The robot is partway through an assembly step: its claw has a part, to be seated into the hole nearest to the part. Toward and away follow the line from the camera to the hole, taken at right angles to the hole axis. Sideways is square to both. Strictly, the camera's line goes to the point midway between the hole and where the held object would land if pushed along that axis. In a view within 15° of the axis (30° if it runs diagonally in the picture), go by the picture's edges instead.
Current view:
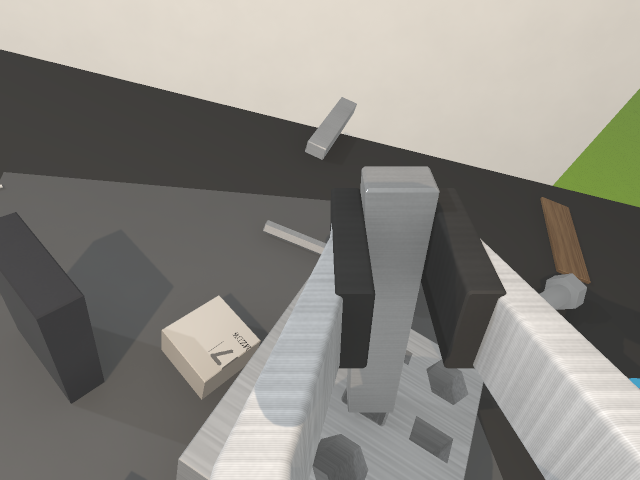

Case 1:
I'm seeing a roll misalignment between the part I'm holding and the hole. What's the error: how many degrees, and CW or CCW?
26° CCW

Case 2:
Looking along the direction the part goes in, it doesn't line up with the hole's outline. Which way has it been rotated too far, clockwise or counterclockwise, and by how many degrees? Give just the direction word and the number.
counterclockwise 26

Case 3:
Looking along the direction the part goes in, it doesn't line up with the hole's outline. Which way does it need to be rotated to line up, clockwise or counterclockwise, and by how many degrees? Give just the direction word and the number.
clockwise 26

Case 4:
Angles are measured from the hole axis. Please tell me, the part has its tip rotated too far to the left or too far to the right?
Too far to the right.

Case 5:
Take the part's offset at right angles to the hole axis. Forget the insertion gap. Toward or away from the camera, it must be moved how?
Away from the camera

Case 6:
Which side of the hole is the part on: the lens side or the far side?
the lens side

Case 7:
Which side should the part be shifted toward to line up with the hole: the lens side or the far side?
the far side
